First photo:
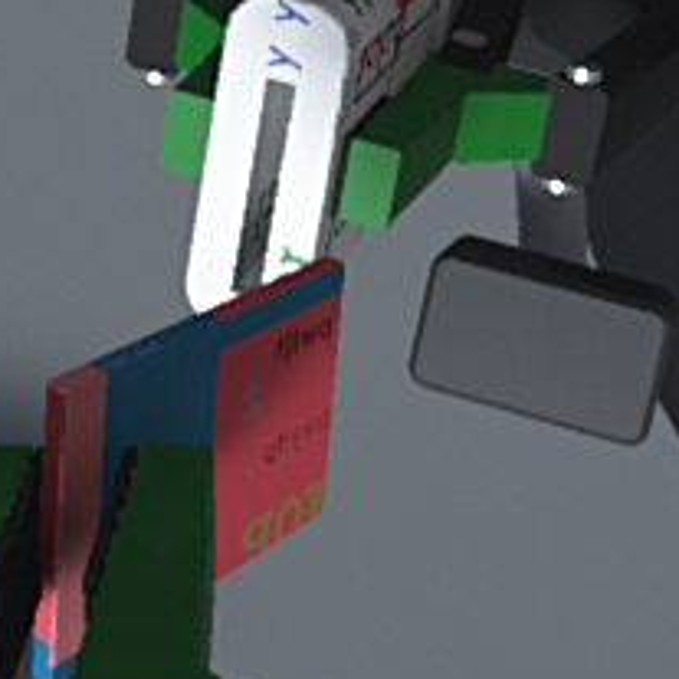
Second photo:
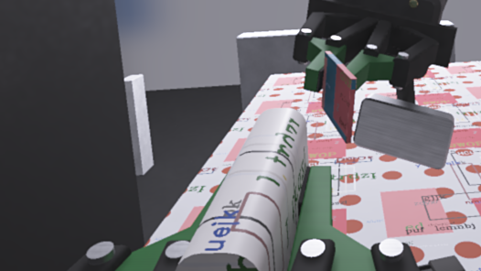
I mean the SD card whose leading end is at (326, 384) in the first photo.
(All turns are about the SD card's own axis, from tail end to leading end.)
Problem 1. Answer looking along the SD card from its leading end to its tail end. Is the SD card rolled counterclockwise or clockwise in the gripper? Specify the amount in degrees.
counterclockwise, 6°
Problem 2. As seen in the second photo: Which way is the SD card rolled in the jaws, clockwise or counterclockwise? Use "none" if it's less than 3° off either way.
counterclockwise
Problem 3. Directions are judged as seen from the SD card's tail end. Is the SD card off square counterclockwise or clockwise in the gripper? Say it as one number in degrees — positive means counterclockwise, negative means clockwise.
-6
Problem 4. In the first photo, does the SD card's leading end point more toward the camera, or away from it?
away
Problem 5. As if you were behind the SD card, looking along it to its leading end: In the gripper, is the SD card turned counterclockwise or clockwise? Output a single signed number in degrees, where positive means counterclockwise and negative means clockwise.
-6
